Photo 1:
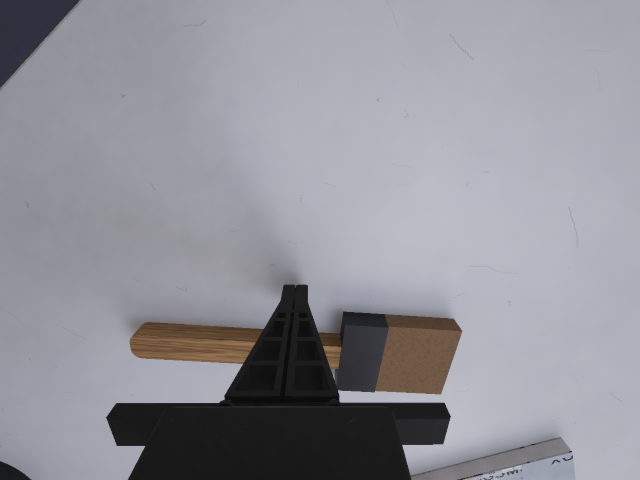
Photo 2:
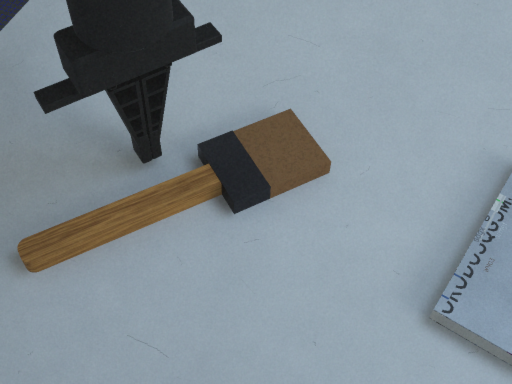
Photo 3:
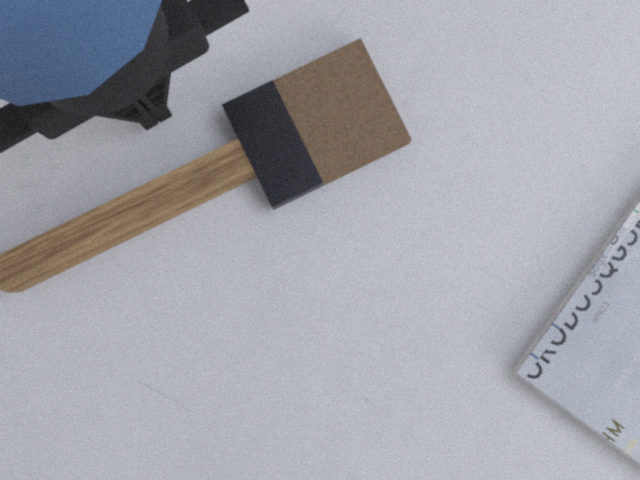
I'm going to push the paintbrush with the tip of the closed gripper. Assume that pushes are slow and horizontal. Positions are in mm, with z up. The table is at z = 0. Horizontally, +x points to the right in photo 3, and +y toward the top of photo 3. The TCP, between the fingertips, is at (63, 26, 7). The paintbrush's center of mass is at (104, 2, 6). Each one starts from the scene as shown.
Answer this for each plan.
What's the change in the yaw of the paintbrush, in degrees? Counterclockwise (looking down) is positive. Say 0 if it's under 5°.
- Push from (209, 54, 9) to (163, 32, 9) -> 0
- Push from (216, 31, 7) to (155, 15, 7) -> 0
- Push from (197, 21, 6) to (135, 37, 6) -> 14
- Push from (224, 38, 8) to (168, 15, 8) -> 0
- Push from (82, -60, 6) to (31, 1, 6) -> -26
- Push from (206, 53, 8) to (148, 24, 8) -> 0
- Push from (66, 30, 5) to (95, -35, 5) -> 31
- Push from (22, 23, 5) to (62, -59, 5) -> 28
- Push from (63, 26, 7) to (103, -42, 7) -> 37
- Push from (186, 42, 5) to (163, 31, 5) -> 0
